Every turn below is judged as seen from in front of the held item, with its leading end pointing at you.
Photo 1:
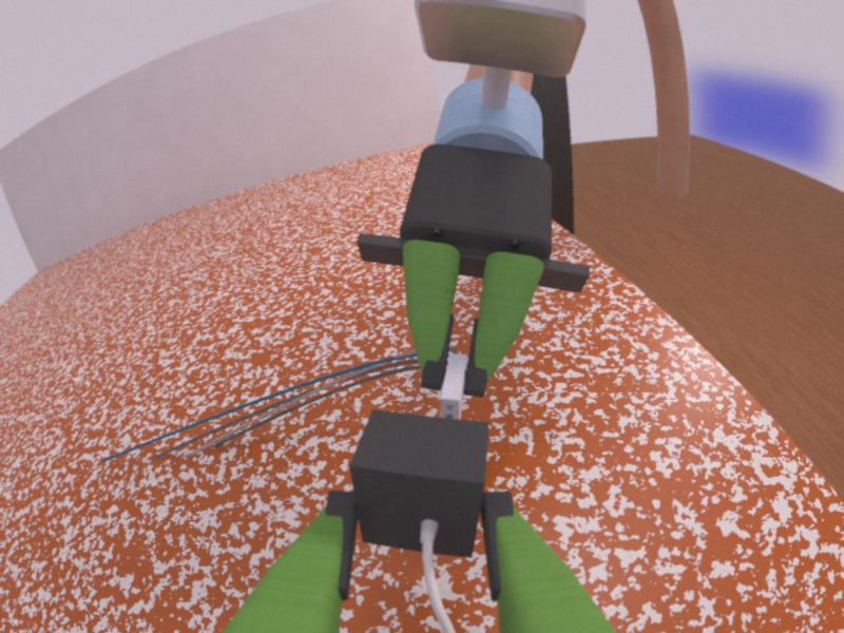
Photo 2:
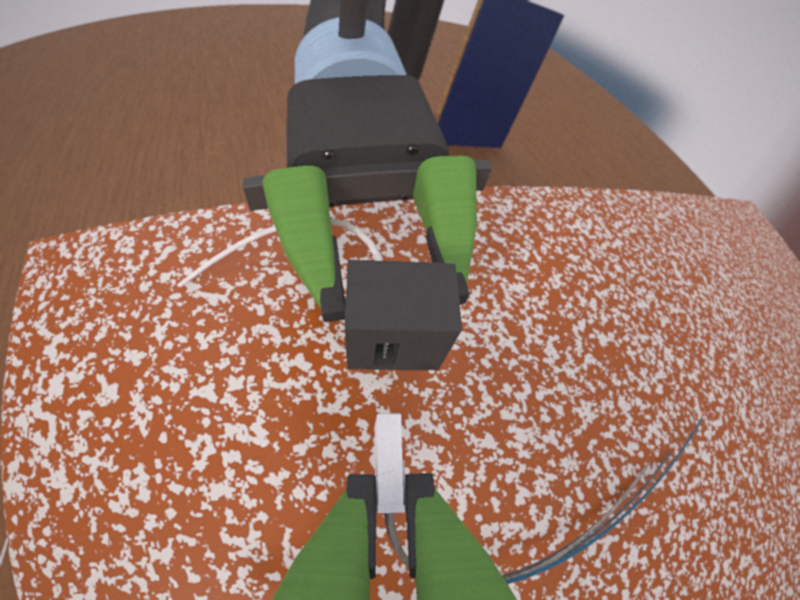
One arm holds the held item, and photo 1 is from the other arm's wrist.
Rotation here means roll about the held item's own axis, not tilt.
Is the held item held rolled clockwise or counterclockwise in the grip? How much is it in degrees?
counterclockwise, 4.5 degrees

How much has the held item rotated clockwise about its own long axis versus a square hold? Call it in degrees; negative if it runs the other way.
-4.5
